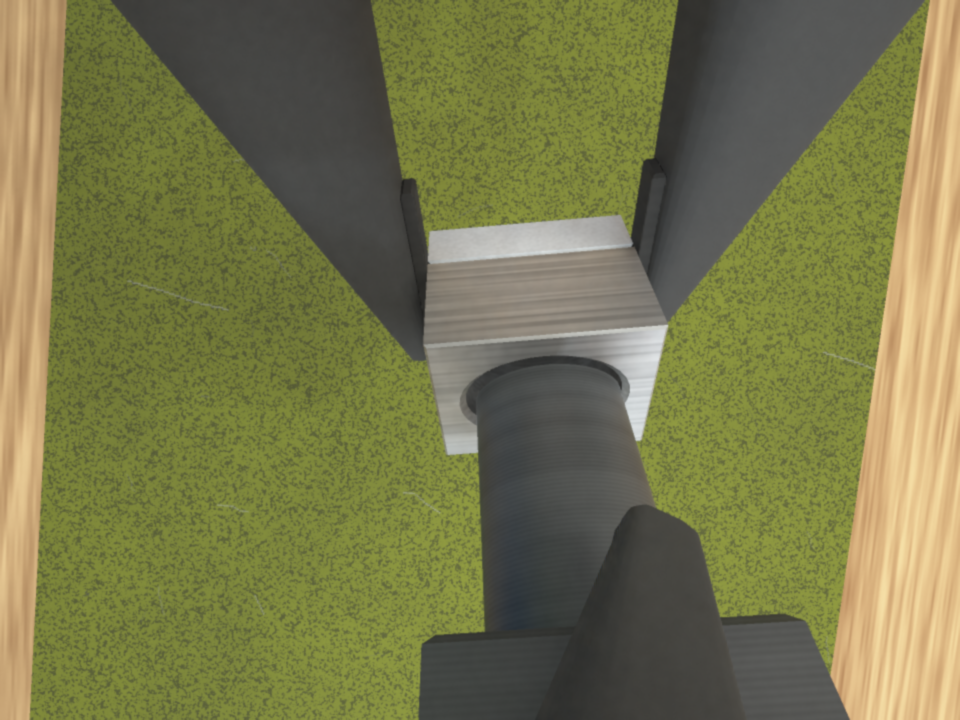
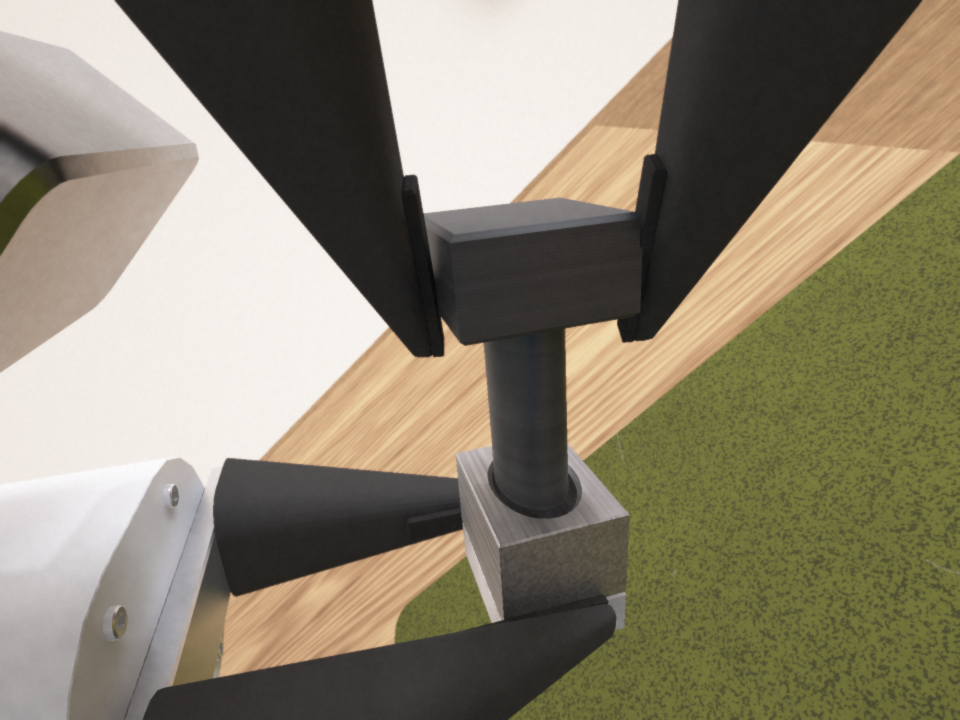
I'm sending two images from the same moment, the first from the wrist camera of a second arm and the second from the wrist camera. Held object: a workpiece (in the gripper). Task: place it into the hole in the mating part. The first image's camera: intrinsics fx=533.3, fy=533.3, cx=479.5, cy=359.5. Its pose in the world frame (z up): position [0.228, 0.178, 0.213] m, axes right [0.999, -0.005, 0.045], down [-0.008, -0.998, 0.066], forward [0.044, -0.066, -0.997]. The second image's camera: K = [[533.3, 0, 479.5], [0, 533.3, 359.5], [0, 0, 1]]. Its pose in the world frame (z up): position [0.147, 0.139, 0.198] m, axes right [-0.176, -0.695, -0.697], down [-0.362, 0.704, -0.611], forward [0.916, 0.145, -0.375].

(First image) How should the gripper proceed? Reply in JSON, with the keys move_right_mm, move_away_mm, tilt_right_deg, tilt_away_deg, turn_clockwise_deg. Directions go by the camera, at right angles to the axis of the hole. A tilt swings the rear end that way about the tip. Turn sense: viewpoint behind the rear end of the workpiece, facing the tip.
{"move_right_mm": -0.5, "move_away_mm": 0.4, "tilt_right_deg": 0, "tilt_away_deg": 1, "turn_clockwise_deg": 0}
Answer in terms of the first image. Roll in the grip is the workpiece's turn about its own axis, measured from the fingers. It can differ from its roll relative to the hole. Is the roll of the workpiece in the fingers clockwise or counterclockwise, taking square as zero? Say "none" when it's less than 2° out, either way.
counterclockwise
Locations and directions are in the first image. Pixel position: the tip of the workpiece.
(547, 398)
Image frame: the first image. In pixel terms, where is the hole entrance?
(544, 399)
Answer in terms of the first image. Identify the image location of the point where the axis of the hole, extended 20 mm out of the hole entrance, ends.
(563, 515)
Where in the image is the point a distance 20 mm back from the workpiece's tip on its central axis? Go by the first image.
(567, 513)
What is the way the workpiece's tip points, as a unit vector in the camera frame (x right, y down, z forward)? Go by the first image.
[-0.03, -0.70, 0.72]
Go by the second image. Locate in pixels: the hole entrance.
(533, 479)
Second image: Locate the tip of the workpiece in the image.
(530, 477)
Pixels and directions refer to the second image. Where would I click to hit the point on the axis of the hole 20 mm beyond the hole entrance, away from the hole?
(530, 397)
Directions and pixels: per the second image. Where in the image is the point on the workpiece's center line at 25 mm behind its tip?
(524, 373)
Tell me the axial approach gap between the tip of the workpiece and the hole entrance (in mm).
0
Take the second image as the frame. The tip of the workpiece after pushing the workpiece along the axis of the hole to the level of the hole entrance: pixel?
(530, 478)
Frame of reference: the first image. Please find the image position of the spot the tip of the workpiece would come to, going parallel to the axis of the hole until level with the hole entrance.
(547, 396)
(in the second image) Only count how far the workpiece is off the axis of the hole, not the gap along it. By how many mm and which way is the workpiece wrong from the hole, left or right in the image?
1 mm left
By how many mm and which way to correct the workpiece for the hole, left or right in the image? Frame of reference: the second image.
1 mm right
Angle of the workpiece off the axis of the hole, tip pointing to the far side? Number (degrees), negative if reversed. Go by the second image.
0
